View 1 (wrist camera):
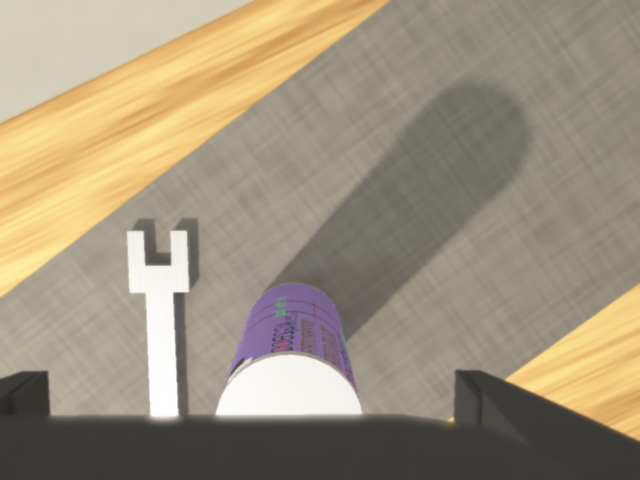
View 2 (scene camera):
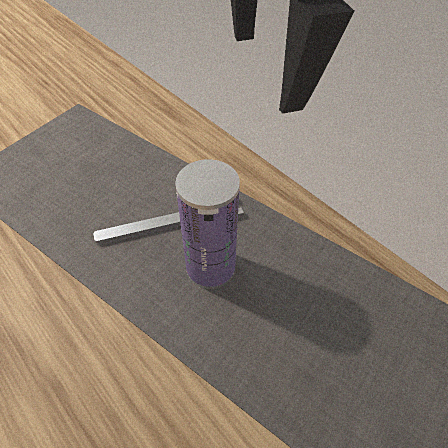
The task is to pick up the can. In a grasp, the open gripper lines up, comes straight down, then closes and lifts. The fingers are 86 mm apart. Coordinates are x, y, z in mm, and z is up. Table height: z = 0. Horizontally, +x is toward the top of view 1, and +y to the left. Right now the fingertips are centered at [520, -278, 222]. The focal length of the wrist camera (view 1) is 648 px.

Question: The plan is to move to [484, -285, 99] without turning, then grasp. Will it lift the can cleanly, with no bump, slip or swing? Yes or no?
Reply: Yes

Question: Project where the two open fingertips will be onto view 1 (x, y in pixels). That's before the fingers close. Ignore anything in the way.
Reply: [190, 371] and [400, 370]

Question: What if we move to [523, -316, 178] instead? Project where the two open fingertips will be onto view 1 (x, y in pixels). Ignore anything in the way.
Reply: [247, 328] and [551, 327]
